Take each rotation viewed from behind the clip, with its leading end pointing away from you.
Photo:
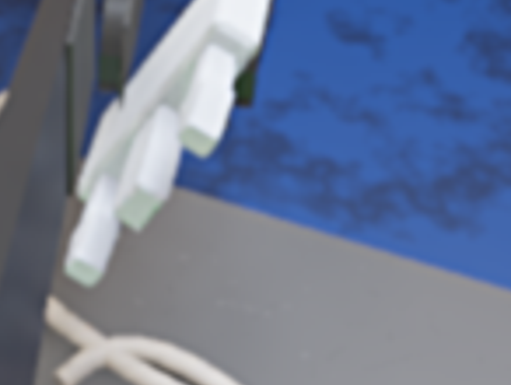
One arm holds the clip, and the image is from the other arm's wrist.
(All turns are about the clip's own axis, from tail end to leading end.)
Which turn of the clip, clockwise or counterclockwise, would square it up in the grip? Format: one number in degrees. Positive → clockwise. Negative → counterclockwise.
28

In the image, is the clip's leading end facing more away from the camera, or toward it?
Toward
